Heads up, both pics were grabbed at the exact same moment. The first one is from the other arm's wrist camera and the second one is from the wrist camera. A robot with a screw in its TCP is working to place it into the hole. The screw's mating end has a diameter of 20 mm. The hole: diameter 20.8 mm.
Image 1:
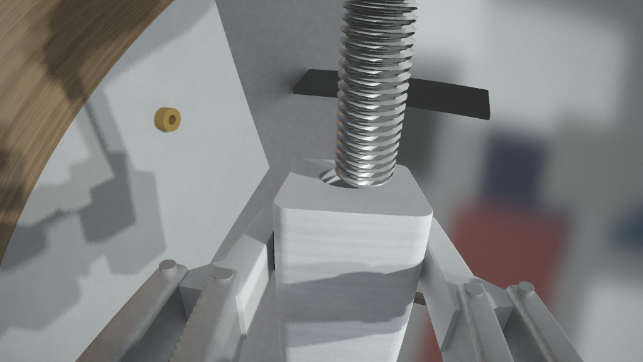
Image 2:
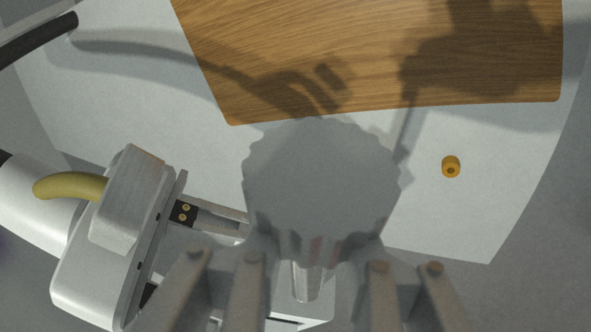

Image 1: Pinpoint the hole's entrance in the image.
(349, 177)

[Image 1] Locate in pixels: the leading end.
(364, 170)

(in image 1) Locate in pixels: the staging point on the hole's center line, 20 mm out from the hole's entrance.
(353, 118)

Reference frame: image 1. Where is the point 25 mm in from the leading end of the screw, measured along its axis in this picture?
(371, 101)

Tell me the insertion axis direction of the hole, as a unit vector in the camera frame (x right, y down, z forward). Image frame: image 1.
[-0.04, 0.94, 0.33]

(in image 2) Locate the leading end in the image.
(305, 288)

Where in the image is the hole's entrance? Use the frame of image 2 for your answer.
(306, 284)

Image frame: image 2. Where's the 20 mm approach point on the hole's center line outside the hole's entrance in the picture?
(320, 275)

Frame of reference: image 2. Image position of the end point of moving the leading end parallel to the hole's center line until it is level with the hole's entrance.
(303, 290)

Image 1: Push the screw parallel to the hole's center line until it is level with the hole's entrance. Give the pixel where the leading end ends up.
(363, 179)

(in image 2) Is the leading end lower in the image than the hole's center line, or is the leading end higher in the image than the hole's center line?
lower

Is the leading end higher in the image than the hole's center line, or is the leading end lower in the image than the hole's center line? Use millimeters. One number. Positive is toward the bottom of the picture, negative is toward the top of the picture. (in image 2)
+4

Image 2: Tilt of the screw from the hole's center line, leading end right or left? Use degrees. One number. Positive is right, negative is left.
+21

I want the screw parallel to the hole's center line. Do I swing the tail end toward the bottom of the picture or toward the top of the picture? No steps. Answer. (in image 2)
down

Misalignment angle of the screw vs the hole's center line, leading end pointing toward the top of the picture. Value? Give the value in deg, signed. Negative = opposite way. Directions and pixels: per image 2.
-2

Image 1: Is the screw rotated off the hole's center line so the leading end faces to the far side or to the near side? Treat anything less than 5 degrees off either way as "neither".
far side

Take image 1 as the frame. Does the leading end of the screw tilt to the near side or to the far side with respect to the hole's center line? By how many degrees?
far side, 21 degrees

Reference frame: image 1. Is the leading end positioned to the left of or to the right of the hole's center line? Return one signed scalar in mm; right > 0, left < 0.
+5

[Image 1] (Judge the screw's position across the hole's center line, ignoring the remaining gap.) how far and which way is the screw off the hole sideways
5 mm right
